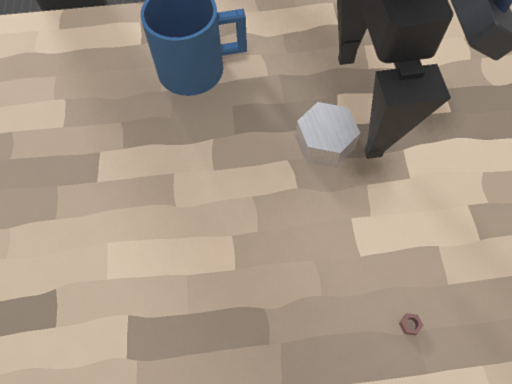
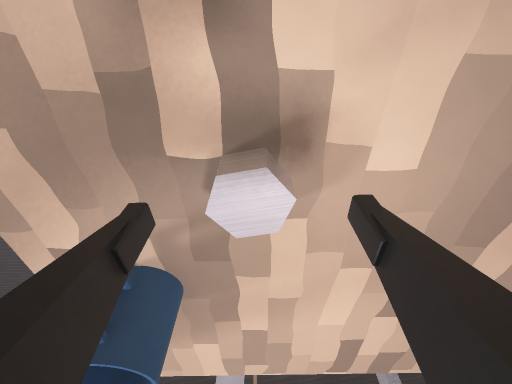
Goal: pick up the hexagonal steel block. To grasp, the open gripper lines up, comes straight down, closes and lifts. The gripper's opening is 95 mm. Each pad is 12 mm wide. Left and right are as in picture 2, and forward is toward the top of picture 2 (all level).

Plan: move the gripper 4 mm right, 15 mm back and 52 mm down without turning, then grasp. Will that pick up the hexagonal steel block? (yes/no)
yes

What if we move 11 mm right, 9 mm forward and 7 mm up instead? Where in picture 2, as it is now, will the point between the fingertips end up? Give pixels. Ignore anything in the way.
(275, 205)

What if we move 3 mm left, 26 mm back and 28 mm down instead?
(246, 214)

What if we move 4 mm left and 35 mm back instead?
(244, 259)

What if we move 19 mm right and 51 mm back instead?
(282, 275)

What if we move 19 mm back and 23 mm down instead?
(251, 211)

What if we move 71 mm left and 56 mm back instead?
(137, 282)

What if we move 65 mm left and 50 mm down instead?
(152, 164)

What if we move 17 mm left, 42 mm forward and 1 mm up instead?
(203, 124)
